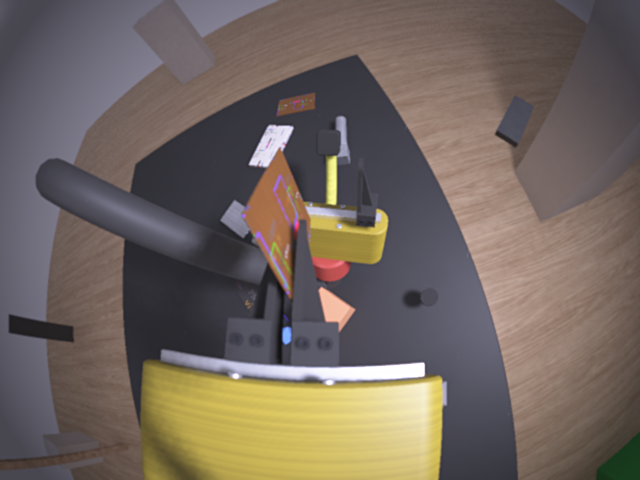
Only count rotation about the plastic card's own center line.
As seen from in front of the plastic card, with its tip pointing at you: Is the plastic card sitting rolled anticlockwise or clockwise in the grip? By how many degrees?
19 deg clockwise
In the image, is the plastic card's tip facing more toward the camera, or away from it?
away
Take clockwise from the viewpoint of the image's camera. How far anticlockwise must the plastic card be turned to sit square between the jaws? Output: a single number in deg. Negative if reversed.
-19
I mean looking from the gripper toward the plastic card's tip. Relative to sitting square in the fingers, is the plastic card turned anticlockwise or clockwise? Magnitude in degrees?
19 deg anticlockwise
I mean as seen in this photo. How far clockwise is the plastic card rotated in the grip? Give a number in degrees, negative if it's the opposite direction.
-19
